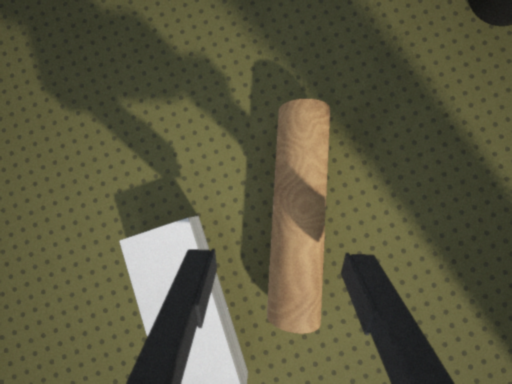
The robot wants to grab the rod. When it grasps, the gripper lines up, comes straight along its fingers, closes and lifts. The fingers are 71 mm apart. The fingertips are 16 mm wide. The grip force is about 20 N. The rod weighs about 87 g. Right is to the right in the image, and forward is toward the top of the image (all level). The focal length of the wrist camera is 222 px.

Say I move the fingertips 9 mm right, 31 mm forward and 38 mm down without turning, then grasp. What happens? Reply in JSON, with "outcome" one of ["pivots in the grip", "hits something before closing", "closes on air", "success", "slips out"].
{"outcome": "success"}

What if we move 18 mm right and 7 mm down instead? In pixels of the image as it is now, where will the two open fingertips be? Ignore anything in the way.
(249, 256) and (369, 259)

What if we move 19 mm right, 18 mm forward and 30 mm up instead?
(245, 233) and (411, 238)

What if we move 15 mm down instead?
(221, 253) and (333, 256)
